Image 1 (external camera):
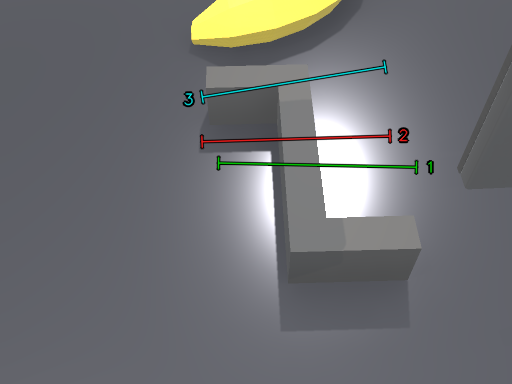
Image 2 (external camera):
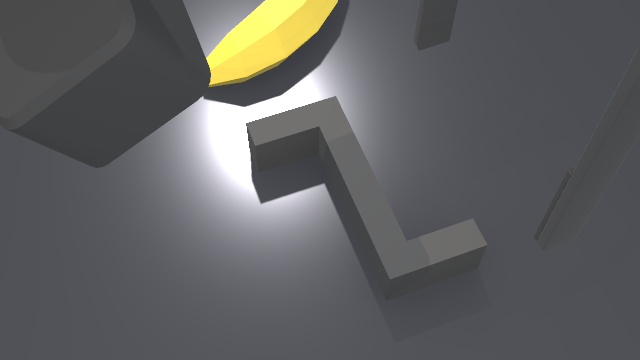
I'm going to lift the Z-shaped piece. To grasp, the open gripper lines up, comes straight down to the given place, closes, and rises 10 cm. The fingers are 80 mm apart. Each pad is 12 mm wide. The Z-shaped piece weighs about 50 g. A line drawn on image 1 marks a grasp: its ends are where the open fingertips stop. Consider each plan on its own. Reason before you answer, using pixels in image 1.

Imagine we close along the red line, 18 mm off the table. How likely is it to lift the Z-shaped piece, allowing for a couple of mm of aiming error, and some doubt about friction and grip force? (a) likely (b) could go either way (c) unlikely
Open fingertips: [202, 141] and [389, 136]
Way in: clear.
The fingers overlap it by 6 mm from their tips.
Width at the pads: 13 mm
Once gripped, the pads press on it head-on.
Weight: about 50 g
Center of mass: [298, 164], 9 mm horizontally from the middle of where it's gripped
The pads can hold that.
Answer: a

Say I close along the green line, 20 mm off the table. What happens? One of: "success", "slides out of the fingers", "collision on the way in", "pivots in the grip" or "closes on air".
Open fingertips: [218, 163] and [416, 167]
Way in: clear.
The fingers overlap it by 4 mm from their tips.
Width at the pads: 14 mm
Once gripped, the pads press on it head-on.
Weight: about 50 g
Center of mass: [298, 164], 6 mm horizontally from the middle of where it's gripped
The pads can hold that.
Answer: success
